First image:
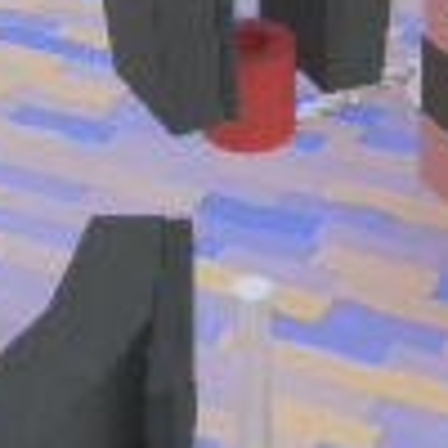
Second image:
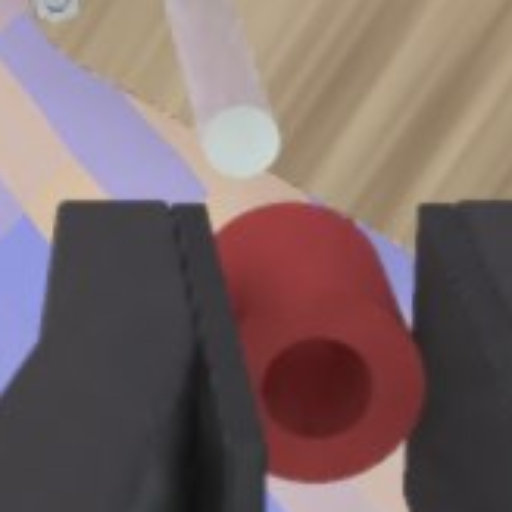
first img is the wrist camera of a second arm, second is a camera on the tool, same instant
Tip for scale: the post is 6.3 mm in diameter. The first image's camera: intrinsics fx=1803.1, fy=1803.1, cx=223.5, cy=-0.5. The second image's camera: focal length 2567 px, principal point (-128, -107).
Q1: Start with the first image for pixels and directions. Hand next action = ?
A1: It's lined up and straight, so push it straight on.
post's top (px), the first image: (251, 287)
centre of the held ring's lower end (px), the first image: (248, 130)
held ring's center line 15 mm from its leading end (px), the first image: (247, 41)
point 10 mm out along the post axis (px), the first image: (250, 234)
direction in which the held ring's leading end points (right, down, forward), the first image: [0.02, 0.89, 0.46]
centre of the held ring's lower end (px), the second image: (287, 290)
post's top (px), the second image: (241, 141)
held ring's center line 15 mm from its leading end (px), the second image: (316, 387)
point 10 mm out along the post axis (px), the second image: (255, 188)
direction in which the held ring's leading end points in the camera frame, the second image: [0.03, -0.28, 0.96]
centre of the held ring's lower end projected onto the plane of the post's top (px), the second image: (241, 141)
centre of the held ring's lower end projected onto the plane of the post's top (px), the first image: (251, 287)
